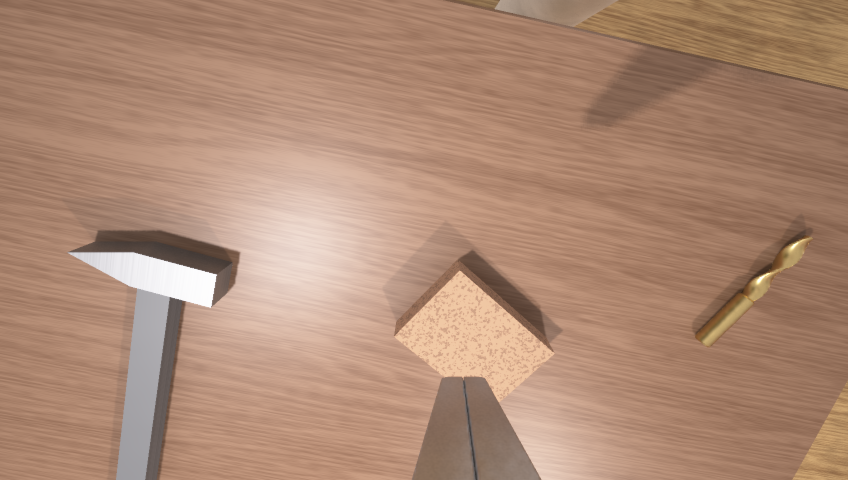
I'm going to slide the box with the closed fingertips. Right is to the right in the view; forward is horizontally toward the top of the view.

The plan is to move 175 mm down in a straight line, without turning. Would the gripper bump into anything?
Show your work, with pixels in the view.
Path of the gripper's tip: (462, 385) to (444, 235)
Height above the table: 188 mm to 13 mm
Nothing is in the way.
Answer: No
